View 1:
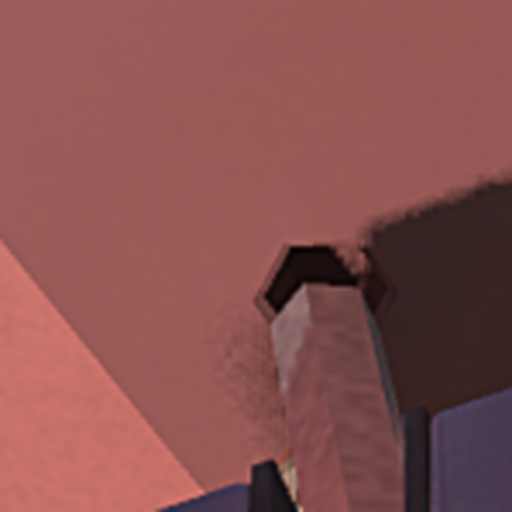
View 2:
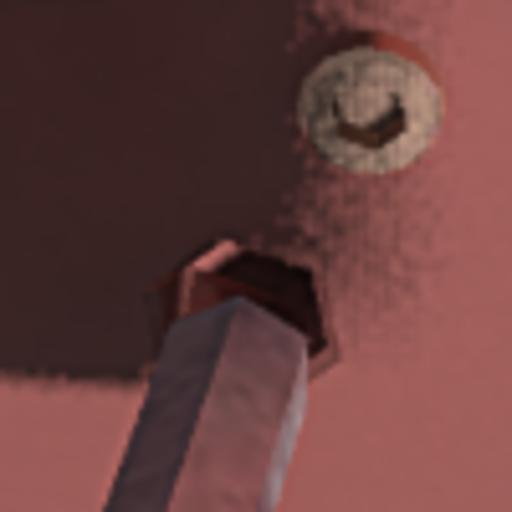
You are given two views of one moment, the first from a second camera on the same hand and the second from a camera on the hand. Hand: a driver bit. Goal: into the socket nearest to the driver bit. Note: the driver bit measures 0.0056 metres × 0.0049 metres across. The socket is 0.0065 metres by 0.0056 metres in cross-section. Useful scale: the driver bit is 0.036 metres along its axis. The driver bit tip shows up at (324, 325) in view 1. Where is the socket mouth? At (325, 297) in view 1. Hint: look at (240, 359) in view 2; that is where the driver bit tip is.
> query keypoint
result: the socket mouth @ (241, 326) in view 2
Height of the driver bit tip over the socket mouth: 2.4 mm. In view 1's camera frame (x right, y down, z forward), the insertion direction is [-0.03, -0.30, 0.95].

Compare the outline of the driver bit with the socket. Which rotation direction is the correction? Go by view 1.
Counterclockwise

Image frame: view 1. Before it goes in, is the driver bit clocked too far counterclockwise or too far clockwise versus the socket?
clockwise

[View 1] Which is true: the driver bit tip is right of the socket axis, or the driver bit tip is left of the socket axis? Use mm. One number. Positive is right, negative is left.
-0.1

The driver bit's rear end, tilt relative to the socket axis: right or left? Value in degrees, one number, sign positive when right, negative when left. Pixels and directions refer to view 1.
+5

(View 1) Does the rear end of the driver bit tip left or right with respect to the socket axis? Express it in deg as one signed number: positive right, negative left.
+5

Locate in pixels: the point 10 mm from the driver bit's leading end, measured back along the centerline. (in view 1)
(346, 431)

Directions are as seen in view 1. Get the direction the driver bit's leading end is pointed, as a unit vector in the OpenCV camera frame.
[-0.12, -0.30, 0.95]

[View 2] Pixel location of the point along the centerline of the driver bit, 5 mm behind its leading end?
(213, 440)

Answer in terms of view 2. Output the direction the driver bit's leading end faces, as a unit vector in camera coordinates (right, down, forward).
[0.14, -0.32, 0.94]

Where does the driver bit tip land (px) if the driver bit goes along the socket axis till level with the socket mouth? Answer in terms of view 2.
(247, 321)

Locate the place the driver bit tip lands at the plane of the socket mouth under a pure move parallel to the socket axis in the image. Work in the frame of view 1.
(323, 302)
